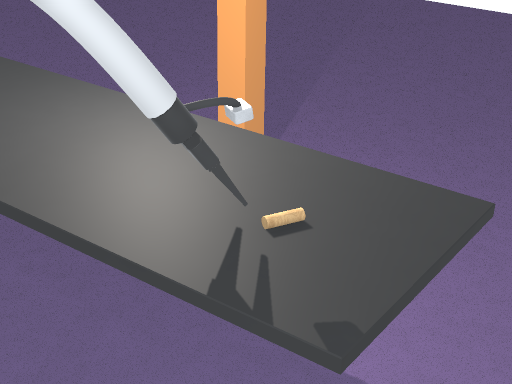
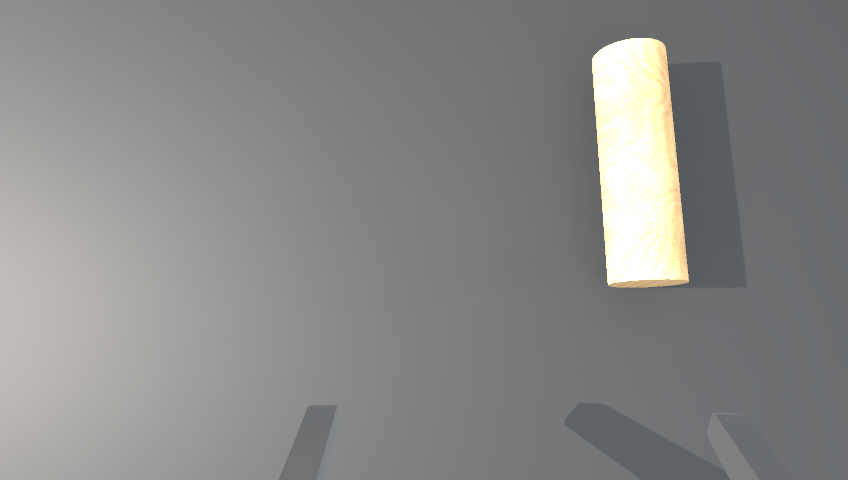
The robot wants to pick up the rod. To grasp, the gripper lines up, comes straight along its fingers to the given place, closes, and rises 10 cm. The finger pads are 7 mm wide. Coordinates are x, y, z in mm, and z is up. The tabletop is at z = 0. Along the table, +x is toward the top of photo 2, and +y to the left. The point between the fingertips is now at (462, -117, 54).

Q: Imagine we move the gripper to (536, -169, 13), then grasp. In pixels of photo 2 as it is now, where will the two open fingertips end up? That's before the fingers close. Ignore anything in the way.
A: (530, 159) and (794, 160)

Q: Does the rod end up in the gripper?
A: Yes.

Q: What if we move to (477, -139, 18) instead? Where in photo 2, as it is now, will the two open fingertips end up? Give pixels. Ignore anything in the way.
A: (439, 348) and (724, 353)

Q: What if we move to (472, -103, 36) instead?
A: (299, 368) and (618, 374)
